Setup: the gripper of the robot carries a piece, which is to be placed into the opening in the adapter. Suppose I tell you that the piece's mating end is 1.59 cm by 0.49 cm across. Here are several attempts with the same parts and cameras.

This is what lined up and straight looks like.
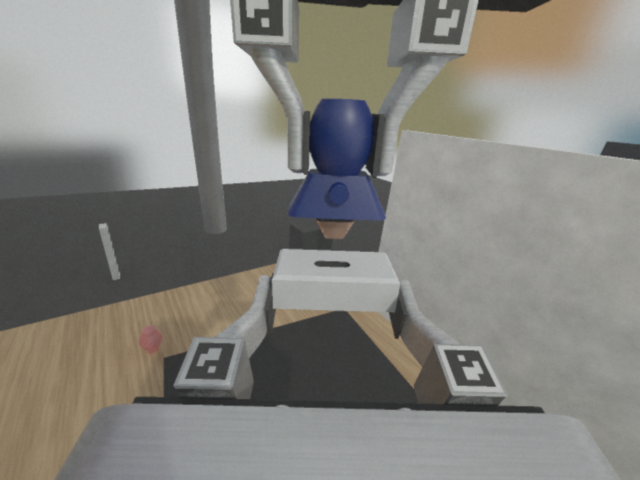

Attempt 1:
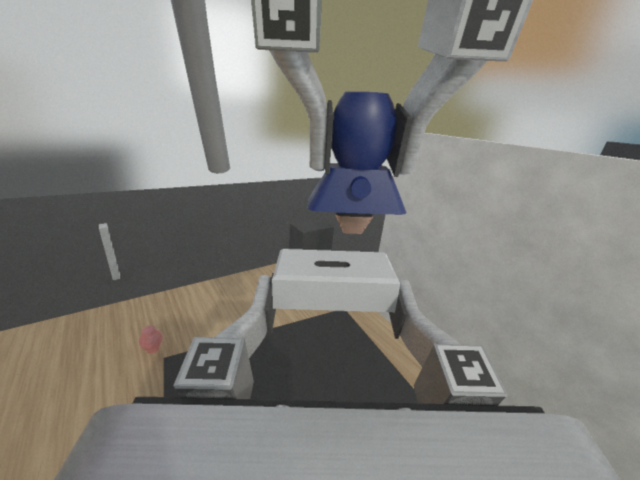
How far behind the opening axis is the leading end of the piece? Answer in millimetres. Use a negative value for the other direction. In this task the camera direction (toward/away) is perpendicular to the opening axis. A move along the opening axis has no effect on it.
1.4
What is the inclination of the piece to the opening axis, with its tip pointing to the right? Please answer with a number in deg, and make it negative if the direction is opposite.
0
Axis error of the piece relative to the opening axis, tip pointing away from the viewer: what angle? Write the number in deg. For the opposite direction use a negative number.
0
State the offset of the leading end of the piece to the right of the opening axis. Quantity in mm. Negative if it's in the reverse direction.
7.8
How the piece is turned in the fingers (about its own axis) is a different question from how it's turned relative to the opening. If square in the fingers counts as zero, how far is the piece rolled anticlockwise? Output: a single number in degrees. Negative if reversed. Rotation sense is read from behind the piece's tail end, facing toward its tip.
0
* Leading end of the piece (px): [352, 232]
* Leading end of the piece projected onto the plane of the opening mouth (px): [349, 264]
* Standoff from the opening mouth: 15.9 mm
